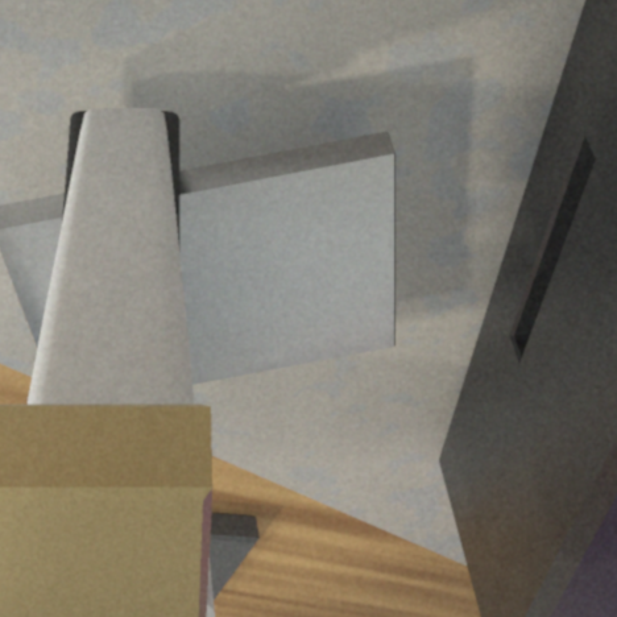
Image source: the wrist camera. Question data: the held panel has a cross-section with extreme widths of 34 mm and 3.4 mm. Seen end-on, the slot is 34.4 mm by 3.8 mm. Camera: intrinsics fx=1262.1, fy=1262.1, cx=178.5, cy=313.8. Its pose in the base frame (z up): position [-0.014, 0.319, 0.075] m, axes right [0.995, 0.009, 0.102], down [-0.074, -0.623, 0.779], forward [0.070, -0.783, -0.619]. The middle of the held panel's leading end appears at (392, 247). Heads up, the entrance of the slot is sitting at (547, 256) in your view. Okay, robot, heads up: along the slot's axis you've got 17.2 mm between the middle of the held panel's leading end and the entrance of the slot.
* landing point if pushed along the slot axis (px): (538, 237)
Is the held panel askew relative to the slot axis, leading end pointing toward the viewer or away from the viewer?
toward
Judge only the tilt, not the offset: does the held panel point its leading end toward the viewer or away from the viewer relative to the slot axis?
toward
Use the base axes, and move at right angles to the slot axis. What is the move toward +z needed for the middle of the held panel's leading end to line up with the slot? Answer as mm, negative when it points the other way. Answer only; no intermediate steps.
3.3
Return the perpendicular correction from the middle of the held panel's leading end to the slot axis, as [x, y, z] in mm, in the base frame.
[0.0, 0.4, 3.3]
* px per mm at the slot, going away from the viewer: 3.2
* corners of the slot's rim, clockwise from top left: (582, 133), (593, 159), (519, 360), (510, 335)
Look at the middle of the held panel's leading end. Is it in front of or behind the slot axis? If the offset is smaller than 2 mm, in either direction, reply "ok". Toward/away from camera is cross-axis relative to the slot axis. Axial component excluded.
behind
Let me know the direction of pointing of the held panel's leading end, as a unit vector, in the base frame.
[0.99, 0.14, -0.03]
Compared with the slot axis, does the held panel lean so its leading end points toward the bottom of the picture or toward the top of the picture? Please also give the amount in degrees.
7° up
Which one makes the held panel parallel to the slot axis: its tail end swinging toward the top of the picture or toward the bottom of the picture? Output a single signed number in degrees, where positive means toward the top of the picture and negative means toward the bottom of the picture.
7
